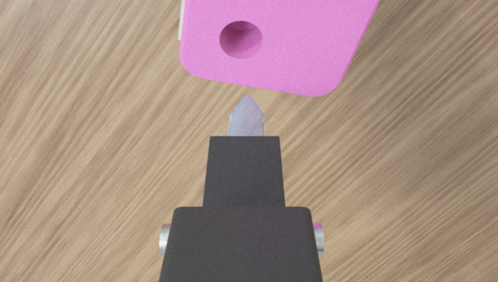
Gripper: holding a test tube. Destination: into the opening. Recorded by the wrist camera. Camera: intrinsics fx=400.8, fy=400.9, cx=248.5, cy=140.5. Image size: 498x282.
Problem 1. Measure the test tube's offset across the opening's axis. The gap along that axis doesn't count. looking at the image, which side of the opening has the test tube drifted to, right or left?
right

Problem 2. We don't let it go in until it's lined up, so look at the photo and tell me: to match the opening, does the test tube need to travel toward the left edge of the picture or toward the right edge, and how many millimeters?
Toward the left edge, 2.2 mm

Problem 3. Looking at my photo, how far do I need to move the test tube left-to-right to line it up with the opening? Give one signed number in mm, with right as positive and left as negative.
-2.2 mm

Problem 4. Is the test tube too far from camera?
Yes

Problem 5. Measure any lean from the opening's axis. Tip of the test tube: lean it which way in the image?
Left
